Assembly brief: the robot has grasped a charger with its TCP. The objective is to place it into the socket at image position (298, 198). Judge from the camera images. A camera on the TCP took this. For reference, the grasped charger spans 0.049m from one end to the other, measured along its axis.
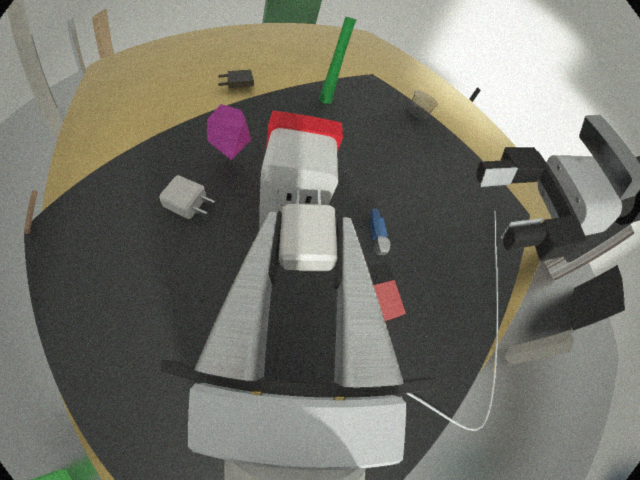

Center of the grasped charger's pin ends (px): [308, 191]
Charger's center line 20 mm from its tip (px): [308, 218]
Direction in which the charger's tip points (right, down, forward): [-0.01, -0.88, 0.47]
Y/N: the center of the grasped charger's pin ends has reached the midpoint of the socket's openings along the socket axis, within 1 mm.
Yes
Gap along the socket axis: 0.7 mm
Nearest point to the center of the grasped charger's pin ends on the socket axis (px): [298, 199]
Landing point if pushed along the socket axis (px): [308, 190]
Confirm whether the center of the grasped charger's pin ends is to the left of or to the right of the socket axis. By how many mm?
Right, 6.0 mm
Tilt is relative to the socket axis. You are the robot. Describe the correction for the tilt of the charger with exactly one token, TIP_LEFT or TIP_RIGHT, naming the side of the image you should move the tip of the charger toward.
TIP_RIGHT
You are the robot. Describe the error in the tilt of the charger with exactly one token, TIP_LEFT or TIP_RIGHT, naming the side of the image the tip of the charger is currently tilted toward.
TIP_LEFT
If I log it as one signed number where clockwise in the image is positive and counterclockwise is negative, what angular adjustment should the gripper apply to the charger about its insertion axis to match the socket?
8°
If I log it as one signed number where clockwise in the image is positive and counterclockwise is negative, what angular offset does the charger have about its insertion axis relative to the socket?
-8°
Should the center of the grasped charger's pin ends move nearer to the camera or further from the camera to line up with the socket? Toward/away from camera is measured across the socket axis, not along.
Further
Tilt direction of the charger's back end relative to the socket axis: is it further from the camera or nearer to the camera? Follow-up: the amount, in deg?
0°
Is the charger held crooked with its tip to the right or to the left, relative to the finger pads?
Left
